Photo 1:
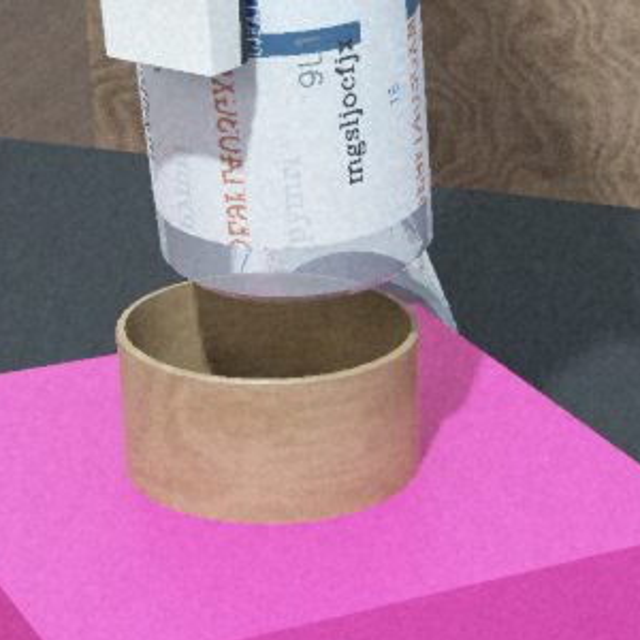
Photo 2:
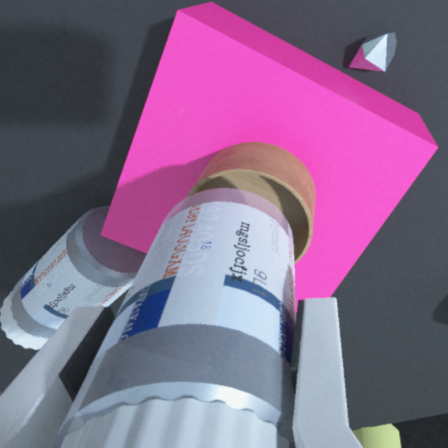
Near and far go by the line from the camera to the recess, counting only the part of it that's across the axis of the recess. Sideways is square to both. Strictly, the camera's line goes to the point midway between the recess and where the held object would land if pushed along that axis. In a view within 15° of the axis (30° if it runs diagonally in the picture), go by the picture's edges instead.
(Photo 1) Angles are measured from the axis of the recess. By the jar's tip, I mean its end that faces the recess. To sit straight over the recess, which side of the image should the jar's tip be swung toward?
Left

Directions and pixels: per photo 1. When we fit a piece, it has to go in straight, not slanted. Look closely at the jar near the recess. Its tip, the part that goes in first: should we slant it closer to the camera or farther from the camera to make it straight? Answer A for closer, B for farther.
A

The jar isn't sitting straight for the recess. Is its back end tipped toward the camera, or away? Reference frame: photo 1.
Toward

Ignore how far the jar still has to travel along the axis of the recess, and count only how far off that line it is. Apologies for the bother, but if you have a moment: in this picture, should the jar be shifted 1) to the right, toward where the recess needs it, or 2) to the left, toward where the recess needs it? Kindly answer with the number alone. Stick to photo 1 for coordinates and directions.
2
